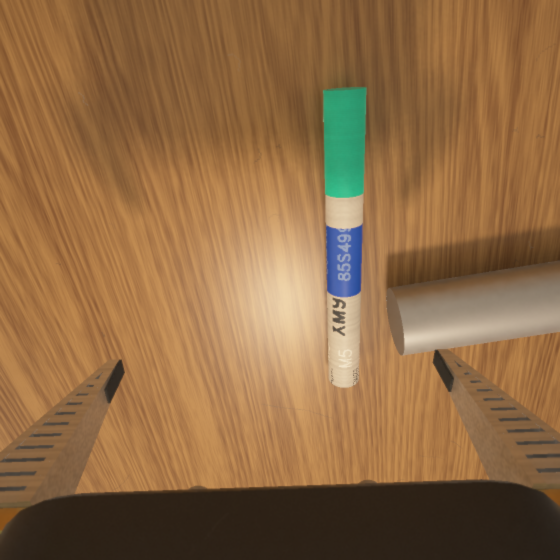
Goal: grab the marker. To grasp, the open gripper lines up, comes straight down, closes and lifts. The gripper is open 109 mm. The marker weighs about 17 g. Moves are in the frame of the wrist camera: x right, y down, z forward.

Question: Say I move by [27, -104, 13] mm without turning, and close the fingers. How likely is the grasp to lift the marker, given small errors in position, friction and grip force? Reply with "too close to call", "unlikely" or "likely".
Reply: too close to call

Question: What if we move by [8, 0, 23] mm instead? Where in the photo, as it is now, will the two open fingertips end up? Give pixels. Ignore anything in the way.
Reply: [165, 354] and [433, 345]

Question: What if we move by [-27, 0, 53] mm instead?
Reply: [109, 343] and [337, 335]

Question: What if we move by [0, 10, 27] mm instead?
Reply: [147, 376] and [410, 368]
